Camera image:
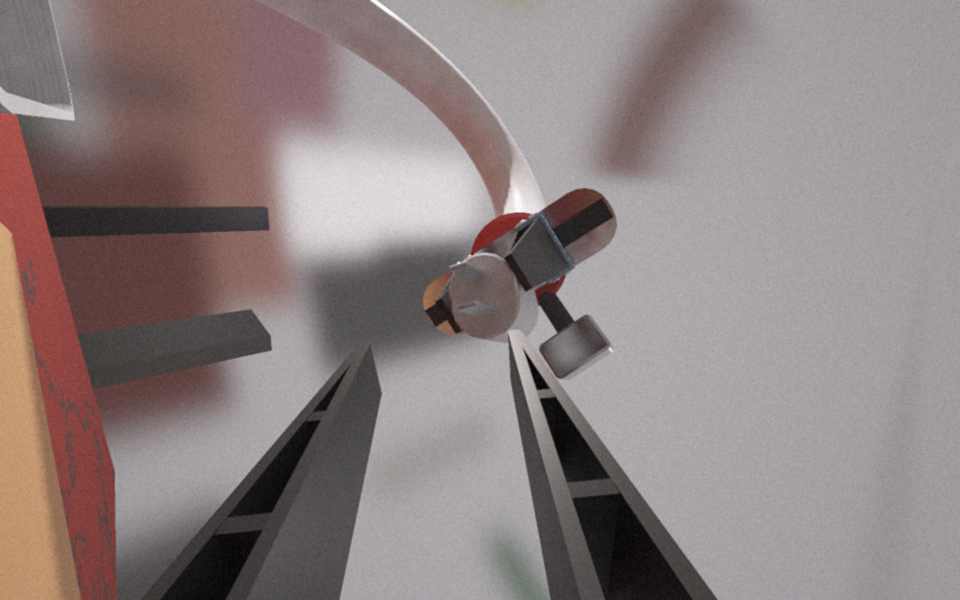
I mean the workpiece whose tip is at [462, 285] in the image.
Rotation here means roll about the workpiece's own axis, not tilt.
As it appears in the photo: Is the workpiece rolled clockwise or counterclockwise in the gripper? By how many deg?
Clockwise, 15°
